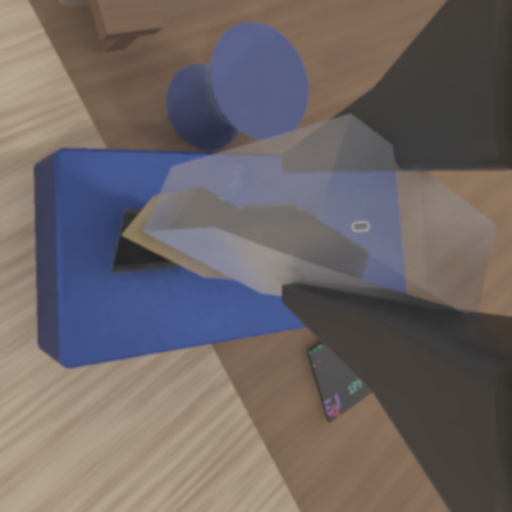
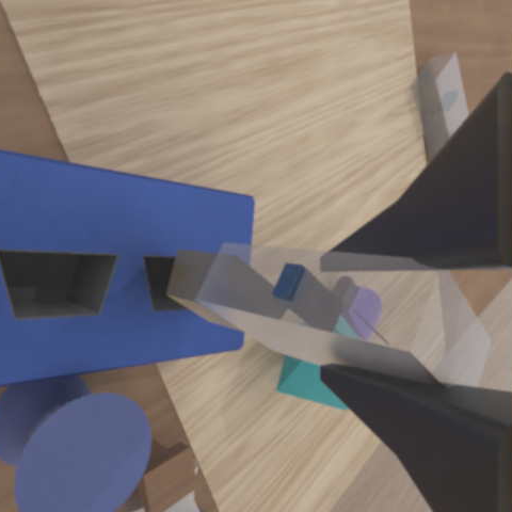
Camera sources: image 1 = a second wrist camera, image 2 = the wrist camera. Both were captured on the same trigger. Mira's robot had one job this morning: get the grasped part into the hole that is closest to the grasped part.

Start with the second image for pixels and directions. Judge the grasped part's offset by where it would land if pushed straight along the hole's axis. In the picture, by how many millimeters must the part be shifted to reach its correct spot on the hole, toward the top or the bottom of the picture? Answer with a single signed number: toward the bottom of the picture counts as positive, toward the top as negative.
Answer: -1.1 mm
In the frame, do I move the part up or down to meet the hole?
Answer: up
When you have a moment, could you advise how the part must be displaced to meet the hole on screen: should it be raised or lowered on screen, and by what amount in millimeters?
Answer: Raised, 1.1 mm
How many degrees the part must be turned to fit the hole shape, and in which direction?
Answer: 28° counterclockwise
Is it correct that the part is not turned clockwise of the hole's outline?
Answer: No
